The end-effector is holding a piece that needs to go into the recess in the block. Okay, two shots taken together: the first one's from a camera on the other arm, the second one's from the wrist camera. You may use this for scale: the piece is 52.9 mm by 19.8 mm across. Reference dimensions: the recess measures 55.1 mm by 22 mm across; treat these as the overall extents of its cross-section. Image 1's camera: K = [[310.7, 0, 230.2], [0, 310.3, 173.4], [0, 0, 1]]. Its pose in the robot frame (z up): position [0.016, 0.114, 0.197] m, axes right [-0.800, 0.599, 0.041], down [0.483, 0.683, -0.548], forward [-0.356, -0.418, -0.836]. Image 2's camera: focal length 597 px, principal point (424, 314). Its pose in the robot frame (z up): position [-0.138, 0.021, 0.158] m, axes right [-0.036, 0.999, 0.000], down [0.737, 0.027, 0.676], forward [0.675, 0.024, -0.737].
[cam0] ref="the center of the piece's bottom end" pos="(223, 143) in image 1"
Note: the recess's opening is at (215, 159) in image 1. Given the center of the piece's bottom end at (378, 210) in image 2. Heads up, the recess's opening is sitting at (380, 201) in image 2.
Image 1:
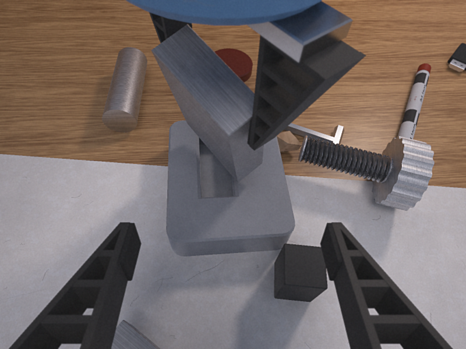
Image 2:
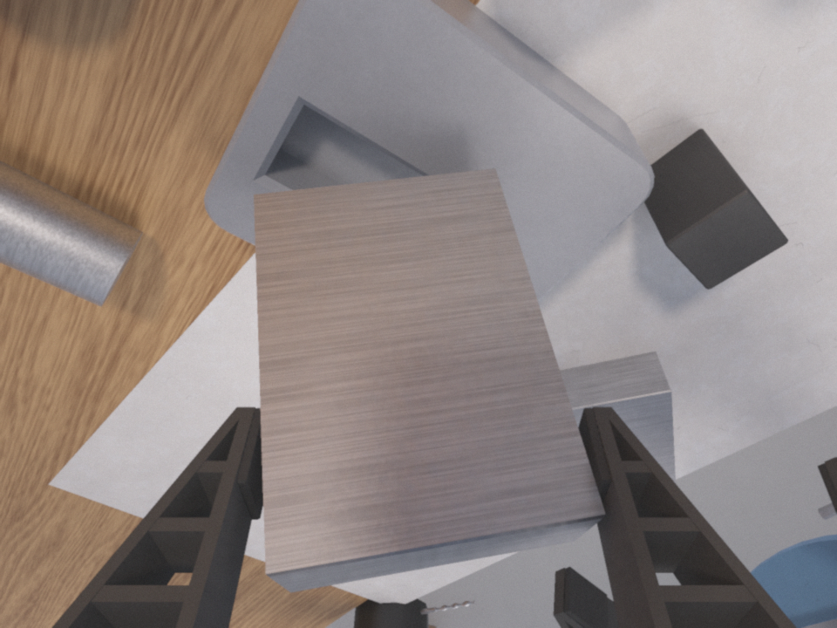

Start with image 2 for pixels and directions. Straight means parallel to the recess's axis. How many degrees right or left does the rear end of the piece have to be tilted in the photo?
12° left.

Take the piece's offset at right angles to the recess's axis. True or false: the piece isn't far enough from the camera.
True

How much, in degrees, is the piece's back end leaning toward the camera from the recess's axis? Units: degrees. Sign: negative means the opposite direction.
-15

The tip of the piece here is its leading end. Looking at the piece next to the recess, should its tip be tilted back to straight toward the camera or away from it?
Its tip should be tilted back away from the camera.

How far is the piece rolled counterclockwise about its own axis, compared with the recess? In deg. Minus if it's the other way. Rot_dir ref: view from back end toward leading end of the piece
34

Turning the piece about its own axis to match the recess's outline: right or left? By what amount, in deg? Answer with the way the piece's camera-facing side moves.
right, 34 deg

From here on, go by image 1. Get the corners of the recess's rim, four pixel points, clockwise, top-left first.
(198, 129), (228, 128), (235, 194), (200, 196)

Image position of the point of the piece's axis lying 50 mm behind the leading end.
(214, 106)

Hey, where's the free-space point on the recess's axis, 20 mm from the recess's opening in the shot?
(215, 141)

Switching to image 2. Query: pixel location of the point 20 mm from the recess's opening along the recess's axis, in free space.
(376, 247)

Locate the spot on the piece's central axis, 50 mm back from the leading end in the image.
(413, 409)

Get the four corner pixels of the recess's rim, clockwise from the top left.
(302, 107), (492, 221), (443, 275), (263, 179)

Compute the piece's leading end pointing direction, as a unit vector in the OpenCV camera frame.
[-0.17, -0.84, 0.51]

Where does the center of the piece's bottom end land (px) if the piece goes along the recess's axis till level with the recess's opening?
(381, 179)

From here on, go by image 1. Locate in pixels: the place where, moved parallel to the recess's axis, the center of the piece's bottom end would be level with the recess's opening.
(223, 155)
